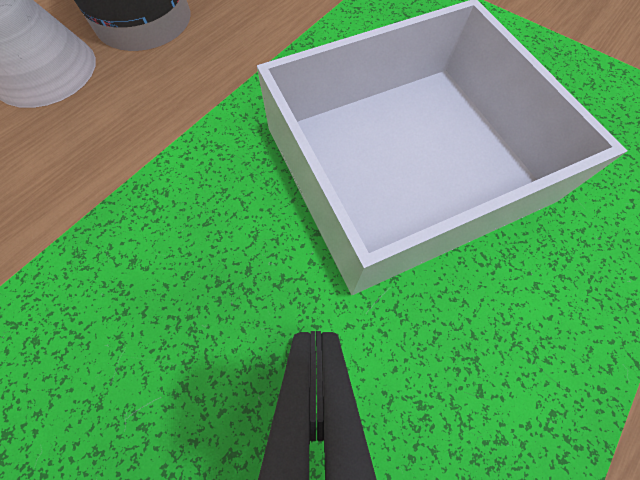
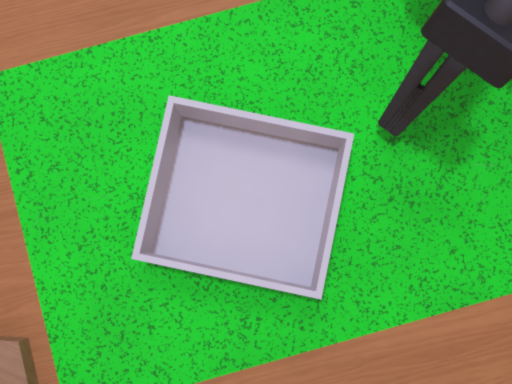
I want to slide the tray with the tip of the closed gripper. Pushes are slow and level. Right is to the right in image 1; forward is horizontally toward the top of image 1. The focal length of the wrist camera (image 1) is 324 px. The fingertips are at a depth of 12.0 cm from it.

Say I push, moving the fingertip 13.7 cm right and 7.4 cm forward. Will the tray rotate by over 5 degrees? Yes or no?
No
